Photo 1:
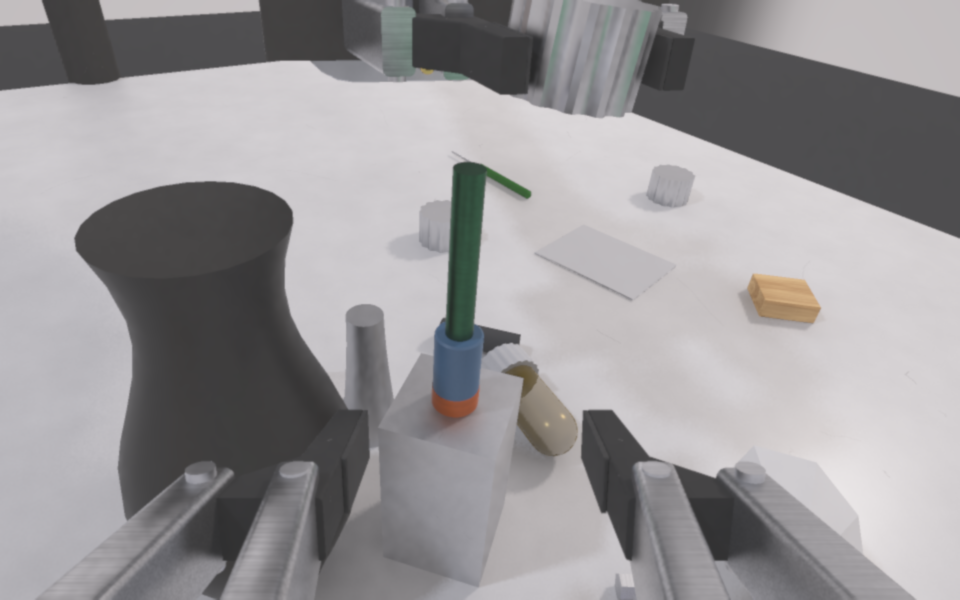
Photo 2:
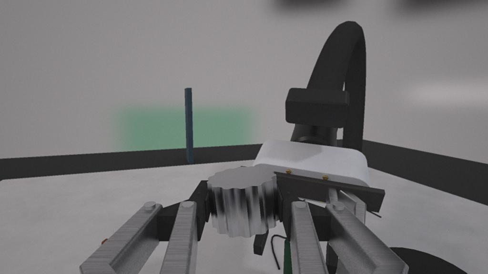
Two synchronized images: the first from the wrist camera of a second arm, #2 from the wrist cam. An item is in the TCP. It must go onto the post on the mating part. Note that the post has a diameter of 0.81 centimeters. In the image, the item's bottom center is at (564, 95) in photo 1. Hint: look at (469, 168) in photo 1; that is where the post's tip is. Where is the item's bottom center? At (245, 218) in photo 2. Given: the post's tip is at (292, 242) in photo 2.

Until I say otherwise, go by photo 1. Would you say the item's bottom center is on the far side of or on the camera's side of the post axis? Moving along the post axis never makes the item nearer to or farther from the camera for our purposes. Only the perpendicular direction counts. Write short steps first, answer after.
Photo 1: bottom at (564, 95), post at (469, 168)
Photo 2: bottom at (245, 218), post at (292, 242)
Let g be the gap along the axis, d the offset away from photo 1's camera, and s the offset to the right in photo 1
s ≈ 20.3 mm
In photo 1 it looks 18.5 mm out along the axis: 0.92 g + 0.39 d - 0.03 s = 18.5
In photo 2 it looks 7.8 mm out along the axis: 0.85 g - 0.51 d + 0.1 s = 7.8
Solving: g = 15.0 mm, d = 13.7 mm
Final answer: far side
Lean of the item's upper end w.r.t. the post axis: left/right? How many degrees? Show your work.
Bottom at (564, 95)
10 mm back along its center line: (574, 51)
If it were straight, that would be at (570, 51)
The difference has a component of 4.2 px right
At about 4.39 px/mm, that's 4.2 / 4.39 = 1.0 mm
Its upper end leans asin(1.0 / 10) = 6° that way, so its bottom points left
Final answer: right, 6°
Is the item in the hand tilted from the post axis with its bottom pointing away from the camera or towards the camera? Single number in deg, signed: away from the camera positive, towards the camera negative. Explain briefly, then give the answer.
If it were straight, the item would be seen about 74° from end-on
It's seen about 77° from end-on
Its upper end leans 77 - 74 = 3° away from the camera, so its bottom points towards the camera
Final answer: -3
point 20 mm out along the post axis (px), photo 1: (475, 81)
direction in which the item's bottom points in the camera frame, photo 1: [-0.17, 0.82, 0.54]
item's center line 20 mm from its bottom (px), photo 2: (241, 179)
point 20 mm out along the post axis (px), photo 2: (293, 205)
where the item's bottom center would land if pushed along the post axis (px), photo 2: (245, 247)
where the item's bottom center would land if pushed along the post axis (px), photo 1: (555, 155)
